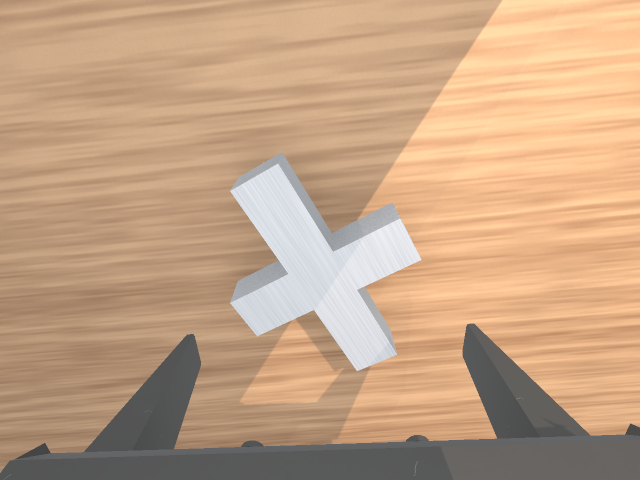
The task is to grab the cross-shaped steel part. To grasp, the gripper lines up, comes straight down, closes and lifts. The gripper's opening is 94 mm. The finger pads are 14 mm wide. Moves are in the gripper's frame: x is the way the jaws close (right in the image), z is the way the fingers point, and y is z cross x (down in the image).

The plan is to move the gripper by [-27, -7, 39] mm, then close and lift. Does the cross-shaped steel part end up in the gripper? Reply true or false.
false

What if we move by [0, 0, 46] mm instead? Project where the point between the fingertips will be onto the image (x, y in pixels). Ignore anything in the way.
[327, 274]

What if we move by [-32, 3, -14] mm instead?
[232, 384]

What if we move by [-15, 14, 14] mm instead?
[294, 347]

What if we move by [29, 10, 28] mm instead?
[396, 313]
